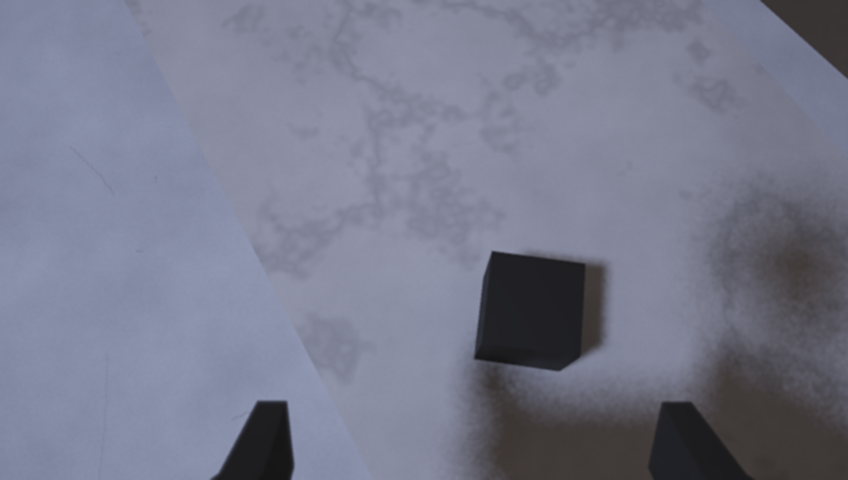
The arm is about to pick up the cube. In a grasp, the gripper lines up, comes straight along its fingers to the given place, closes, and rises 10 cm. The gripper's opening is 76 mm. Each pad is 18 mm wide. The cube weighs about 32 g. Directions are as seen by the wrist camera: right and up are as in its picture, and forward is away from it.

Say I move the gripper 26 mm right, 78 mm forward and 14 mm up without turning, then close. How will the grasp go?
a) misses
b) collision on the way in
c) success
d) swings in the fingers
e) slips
c
